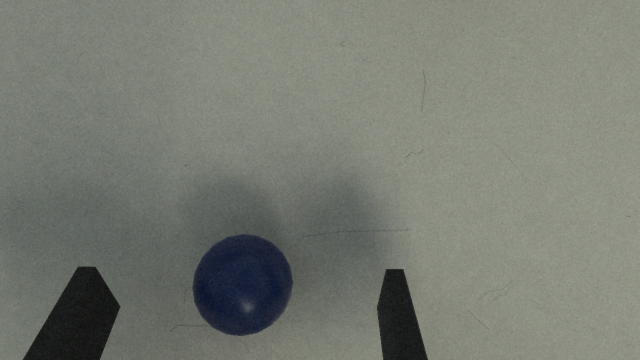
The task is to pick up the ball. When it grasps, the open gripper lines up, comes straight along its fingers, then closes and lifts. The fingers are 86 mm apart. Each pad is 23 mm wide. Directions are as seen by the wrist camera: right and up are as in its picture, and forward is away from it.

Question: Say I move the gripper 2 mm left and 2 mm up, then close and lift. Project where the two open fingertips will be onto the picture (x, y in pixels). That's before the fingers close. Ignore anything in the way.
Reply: (102, 281) and (373, 282)

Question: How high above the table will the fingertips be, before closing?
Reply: 21 mm

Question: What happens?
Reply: It's held firmly, and lifts cleanly.

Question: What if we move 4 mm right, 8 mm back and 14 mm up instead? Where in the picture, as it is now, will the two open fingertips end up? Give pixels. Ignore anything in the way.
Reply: (108, 249) and (399, 251)
